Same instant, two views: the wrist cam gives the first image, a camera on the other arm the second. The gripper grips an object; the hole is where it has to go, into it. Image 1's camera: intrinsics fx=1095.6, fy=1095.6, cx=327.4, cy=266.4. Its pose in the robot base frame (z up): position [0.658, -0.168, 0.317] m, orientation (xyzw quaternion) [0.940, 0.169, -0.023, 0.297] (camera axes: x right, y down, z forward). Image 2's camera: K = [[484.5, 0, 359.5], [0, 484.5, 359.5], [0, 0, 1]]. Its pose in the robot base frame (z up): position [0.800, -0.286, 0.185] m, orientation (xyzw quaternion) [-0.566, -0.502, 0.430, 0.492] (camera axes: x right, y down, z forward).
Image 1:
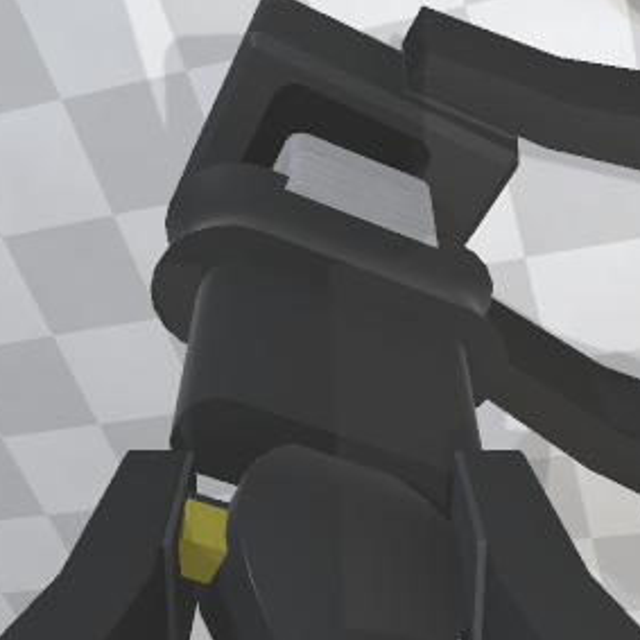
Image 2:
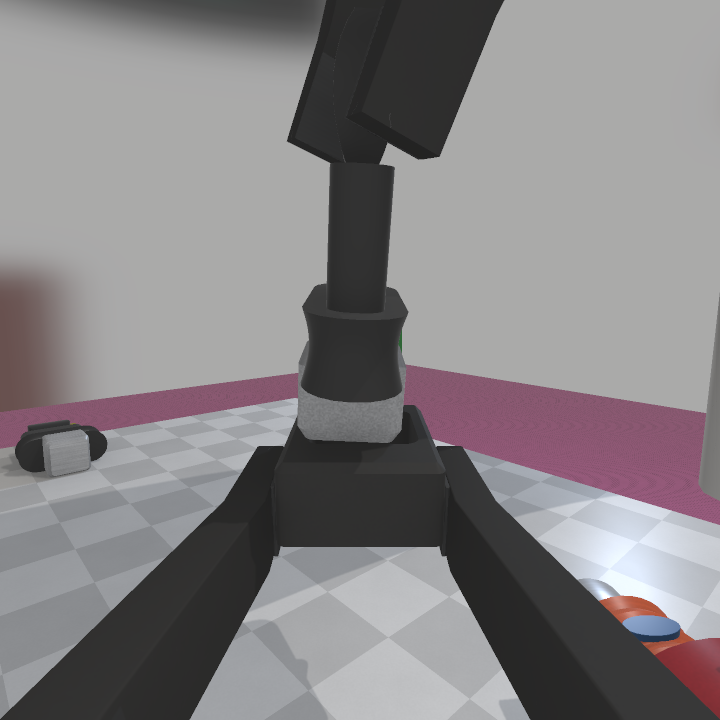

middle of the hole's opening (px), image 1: (325,179)
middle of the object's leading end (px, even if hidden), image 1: (331,207)
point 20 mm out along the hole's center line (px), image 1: (312,240)
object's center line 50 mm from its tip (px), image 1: (333,389)
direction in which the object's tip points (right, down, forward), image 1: [0.00, -0.57, 0.82]
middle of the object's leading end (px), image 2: (349,423)
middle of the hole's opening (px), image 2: (362,425)
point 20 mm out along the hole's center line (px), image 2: (362,358)
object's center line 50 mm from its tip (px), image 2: (358,243)
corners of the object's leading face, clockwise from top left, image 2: (311,405), (388,409), (393,443), (303,439)
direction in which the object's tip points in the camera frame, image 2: [-0.05, 0.96, 0.28]
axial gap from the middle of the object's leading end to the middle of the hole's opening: 1.8 mm
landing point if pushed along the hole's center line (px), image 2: (349,429)
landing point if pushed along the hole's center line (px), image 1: (333,202)
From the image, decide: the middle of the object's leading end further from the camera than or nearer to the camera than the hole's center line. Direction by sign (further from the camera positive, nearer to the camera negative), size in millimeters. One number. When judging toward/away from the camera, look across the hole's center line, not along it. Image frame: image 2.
-3.1
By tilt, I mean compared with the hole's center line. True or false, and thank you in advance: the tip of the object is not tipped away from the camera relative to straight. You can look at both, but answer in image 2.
False
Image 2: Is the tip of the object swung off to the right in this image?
No.
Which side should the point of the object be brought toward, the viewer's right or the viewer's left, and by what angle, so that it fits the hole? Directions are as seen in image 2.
The viewer's right, 3°
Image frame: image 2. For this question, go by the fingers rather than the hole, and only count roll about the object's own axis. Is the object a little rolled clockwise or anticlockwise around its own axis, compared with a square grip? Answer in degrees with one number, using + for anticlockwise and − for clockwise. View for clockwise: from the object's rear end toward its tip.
-24
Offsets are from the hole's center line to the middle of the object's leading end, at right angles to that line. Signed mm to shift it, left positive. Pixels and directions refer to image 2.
-3.7 mm
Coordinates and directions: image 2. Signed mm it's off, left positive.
3.7 mm
